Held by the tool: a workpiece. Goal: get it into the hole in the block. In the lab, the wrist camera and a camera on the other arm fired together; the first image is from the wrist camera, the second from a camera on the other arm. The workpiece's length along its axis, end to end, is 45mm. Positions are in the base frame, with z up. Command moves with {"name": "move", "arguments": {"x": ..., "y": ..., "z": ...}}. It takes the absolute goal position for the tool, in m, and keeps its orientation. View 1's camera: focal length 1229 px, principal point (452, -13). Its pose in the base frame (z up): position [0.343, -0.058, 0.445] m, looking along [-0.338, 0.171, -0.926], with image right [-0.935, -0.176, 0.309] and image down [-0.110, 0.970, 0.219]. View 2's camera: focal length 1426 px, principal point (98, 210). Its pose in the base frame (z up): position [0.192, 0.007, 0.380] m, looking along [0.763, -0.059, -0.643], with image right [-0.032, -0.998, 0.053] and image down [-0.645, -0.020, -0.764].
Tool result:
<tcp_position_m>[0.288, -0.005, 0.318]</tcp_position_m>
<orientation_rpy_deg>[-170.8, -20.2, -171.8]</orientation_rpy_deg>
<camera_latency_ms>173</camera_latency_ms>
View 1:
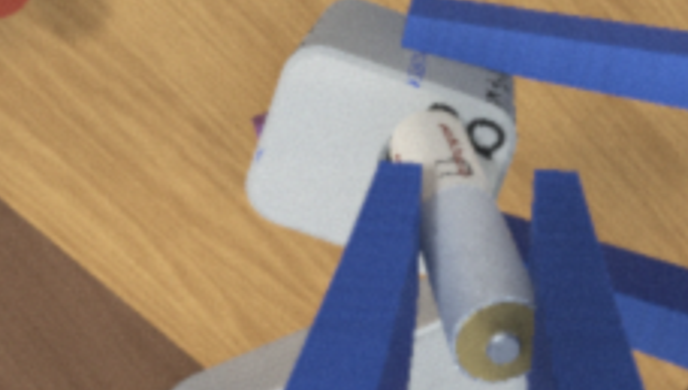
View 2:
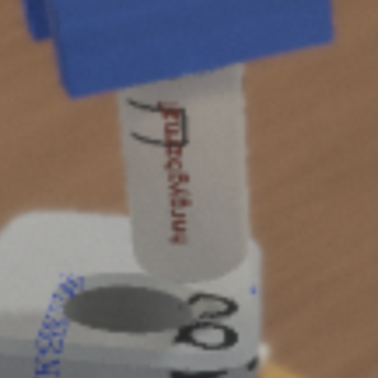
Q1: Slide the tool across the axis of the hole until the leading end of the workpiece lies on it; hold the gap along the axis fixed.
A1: {"name": "move", "arguments": {"x": 0.288, "y": 0.000, "z": 0.318}}
